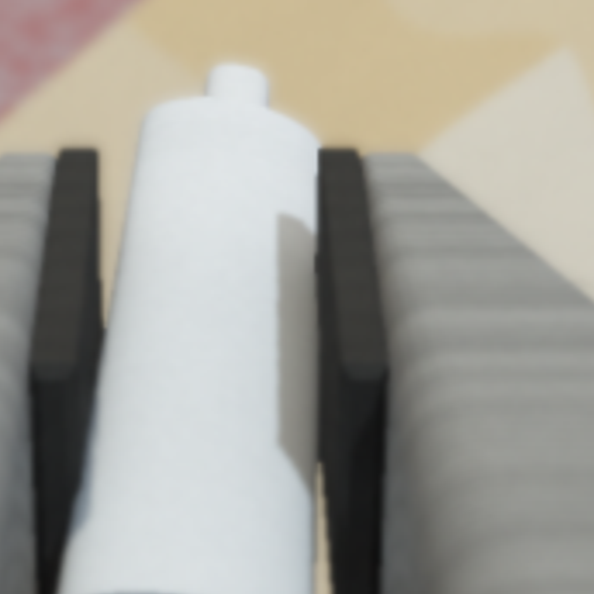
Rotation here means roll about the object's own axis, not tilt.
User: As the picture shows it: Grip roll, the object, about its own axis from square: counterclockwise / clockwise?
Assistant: Clockwise
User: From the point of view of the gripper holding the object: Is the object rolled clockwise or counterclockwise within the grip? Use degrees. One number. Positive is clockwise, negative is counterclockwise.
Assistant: 11
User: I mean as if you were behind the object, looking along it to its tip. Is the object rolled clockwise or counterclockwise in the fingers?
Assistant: Clockwise
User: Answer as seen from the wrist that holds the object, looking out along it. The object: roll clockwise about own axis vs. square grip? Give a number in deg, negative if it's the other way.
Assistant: 11
